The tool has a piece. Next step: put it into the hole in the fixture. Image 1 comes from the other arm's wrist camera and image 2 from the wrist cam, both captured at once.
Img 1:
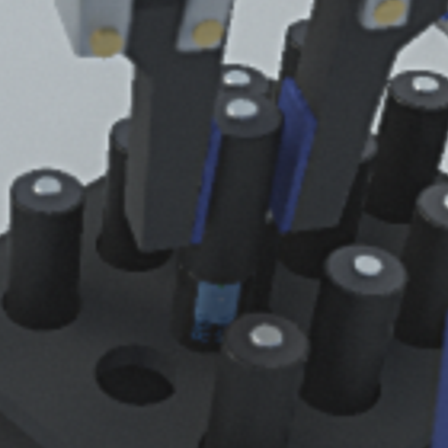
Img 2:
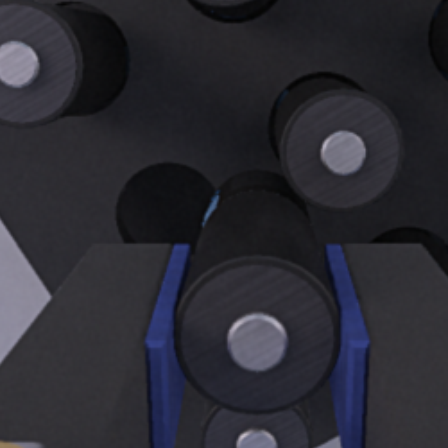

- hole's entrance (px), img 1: [137, 374]
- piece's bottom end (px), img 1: [207, 329]
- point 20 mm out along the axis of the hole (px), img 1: [145, 298]
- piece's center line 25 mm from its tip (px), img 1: [223, 228]
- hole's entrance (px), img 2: [169, 215]
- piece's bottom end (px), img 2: [257, 219]
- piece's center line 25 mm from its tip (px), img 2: [257, 263]
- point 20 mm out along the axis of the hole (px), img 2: [153, 246]
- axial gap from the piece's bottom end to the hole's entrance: 9 mm
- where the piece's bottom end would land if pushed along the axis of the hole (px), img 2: [257, 207]
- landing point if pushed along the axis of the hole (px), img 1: [202, 360]

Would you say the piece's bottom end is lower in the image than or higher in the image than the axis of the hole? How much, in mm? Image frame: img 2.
1 mm higher

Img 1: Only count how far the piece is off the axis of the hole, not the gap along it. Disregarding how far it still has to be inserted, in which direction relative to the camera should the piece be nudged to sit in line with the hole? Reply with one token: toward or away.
toward

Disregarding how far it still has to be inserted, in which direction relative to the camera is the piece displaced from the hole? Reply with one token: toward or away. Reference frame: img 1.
away

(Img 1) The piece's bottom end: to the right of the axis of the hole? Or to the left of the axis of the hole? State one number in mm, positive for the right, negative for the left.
+12

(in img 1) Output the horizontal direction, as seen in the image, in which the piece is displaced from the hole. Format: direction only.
right
